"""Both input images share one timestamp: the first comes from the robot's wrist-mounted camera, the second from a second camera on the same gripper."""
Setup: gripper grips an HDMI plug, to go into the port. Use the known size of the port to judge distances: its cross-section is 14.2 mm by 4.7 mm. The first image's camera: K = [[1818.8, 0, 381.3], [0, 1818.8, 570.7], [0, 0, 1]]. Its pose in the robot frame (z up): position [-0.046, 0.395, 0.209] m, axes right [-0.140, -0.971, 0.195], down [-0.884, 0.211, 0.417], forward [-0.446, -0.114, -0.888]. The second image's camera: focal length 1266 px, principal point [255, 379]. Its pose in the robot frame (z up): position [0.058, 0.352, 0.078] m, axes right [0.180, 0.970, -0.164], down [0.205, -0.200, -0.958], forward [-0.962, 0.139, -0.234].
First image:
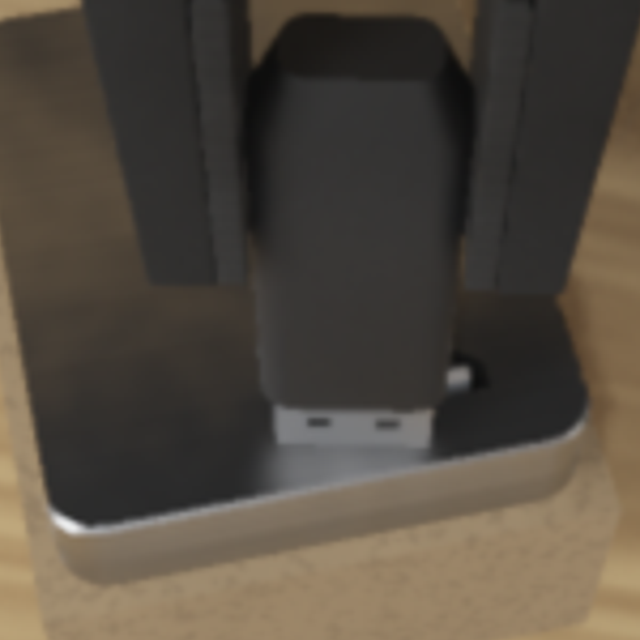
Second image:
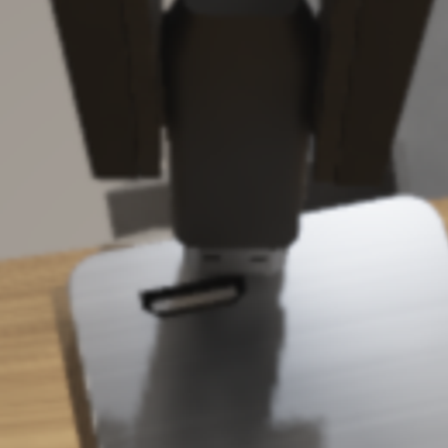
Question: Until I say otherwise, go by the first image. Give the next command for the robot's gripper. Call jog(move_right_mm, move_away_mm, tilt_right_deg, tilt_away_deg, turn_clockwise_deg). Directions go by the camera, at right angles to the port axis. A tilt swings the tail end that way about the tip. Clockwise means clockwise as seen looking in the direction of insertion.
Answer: jog(5.2, 5.6, 0, 0, -14)
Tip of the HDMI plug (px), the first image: [353, 425]
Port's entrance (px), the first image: [411, 379]
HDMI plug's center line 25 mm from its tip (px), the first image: [356, 268]
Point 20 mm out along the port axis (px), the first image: [420, 254]
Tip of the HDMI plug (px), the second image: [235, 260]
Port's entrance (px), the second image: [194, 296]
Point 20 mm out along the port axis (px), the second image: [191, 213]
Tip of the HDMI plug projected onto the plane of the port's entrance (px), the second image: [235, 262]
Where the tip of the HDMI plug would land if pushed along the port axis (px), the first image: [353, 428]

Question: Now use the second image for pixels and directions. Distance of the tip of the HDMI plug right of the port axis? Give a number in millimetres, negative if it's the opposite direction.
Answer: 5.5

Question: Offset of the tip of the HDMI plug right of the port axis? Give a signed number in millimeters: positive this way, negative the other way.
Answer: 5.5
